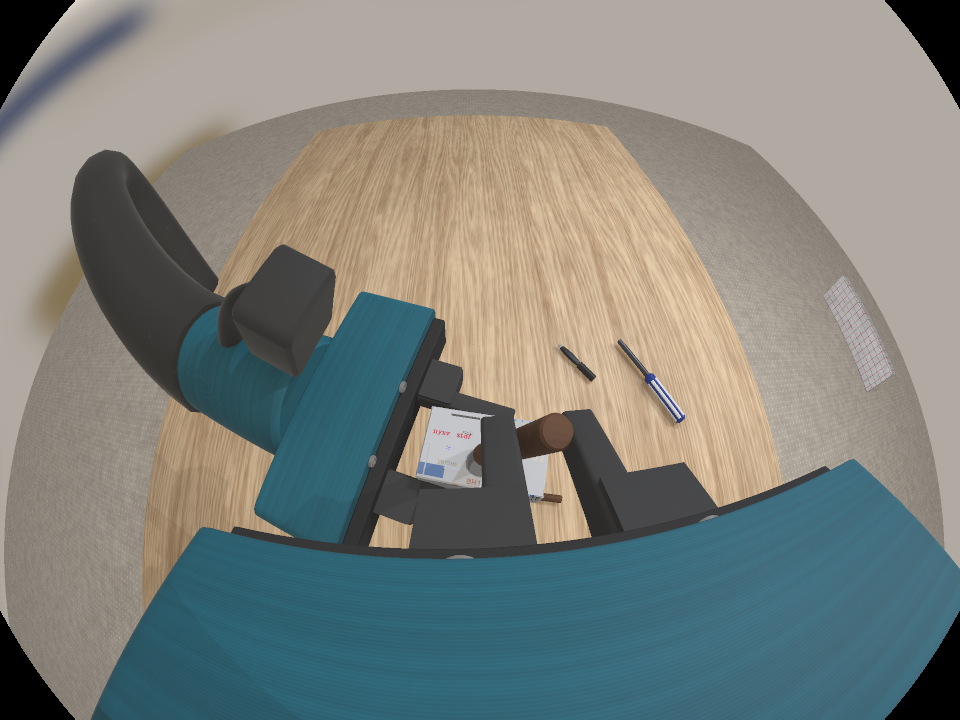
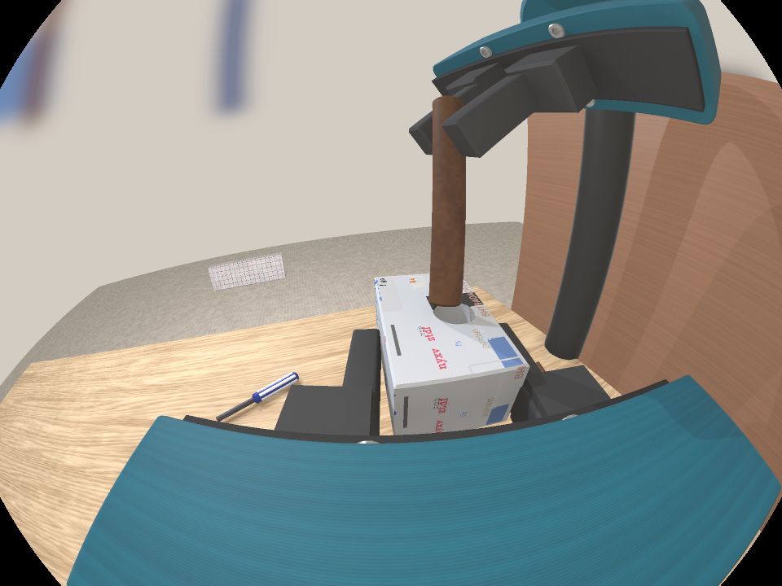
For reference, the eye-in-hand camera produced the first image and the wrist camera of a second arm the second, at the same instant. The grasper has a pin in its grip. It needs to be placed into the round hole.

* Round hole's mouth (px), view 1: [480, 462]
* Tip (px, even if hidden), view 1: [483, 454]
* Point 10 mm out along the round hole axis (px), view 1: [479, 456]
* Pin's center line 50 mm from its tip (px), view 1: [543, 436]
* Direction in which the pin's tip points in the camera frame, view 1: [-0.28, 0.35, 0.90]
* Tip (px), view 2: [445, 303]
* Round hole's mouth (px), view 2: [454, 311]
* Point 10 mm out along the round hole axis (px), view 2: [458, 278]
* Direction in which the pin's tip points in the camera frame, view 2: [-0.03, 0.99, 0.16]
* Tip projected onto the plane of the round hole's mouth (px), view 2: [444, 310]
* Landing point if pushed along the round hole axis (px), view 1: [484, 456]

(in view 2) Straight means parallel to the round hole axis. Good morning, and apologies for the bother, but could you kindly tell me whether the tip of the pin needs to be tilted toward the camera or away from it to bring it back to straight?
Away

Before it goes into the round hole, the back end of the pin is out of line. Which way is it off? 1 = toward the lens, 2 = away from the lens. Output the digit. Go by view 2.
2

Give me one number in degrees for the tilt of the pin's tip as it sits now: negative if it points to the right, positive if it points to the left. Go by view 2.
-2°

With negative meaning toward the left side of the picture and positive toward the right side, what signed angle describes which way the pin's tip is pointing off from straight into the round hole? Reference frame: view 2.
+2°

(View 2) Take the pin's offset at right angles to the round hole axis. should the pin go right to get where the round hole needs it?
yes

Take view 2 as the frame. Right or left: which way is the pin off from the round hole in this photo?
It's off to the left.

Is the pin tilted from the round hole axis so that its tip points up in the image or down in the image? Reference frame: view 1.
Up

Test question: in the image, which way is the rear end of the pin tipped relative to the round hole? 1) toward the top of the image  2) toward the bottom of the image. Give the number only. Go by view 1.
2
